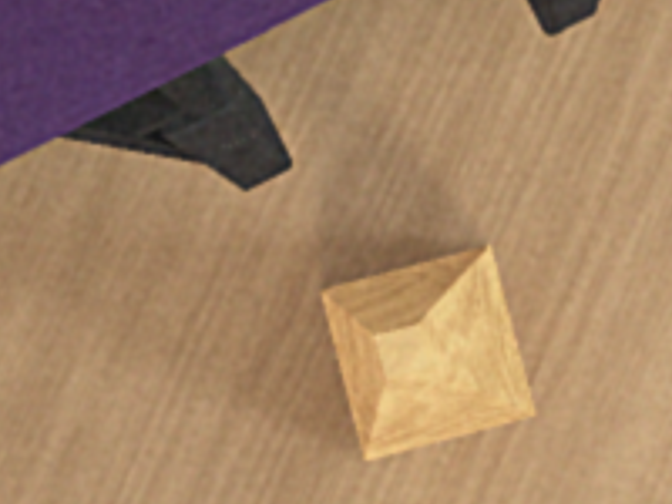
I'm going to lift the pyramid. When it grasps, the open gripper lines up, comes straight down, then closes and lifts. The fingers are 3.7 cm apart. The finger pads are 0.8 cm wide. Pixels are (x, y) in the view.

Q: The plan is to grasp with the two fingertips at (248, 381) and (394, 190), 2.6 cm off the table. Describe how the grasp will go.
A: A finger catches its edge, and pushes it aside.
